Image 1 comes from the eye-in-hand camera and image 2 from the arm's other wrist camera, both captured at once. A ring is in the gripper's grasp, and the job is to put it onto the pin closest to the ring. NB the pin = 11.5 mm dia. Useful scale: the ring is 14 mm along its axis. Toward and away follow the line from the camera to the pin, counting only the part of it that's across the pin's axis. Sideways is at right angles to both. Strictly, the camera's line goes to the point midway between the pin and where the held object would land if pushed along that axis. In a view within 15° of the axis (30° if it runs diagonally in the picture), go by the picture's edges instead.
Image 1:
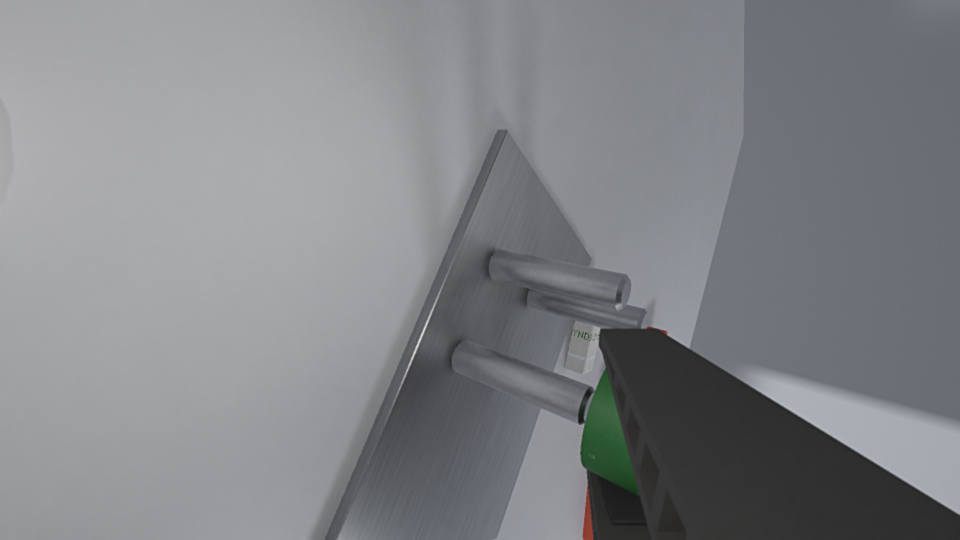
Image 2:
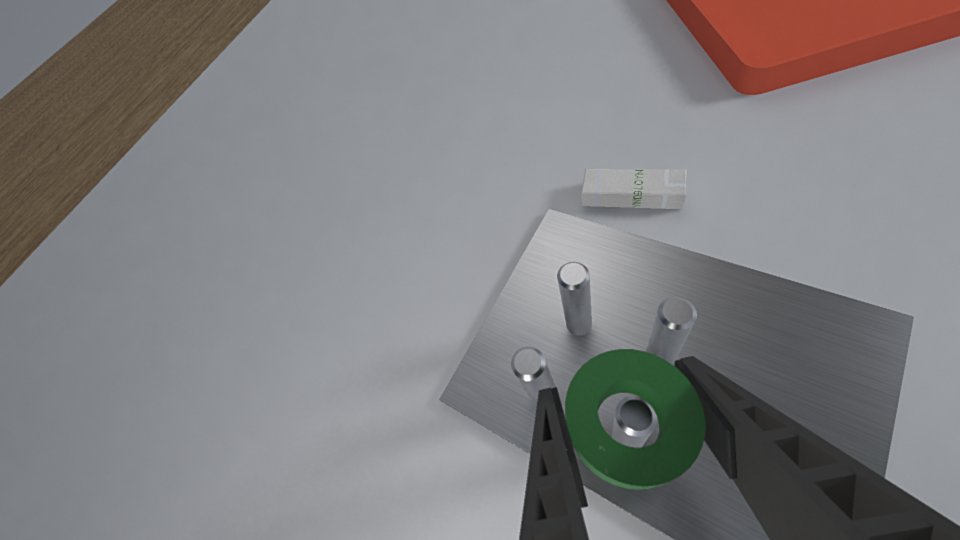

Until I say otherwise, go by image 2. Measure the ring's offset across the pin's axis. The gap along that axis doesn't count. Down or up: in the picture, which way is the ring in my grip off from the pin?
down
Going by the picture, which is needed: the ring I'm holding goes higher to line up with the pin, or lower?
higher
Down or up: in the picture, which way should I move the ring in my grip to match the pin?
up
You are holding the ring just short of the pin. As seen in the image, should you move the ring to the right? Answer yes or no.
Yes
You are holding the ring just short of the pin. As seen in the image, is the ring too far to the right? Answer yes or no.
No
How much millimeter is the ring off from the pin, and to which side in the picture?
3.2 mm to the left
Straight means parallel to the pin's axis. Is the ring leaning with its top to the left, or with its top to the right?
Top to the right
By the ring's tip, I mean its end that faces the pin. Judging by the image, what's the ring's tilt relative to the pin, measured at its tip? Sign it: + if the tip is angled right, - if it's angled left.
-2°
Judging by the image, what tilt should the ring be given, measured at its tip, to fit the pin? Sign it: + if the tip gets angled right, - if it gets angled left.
2°
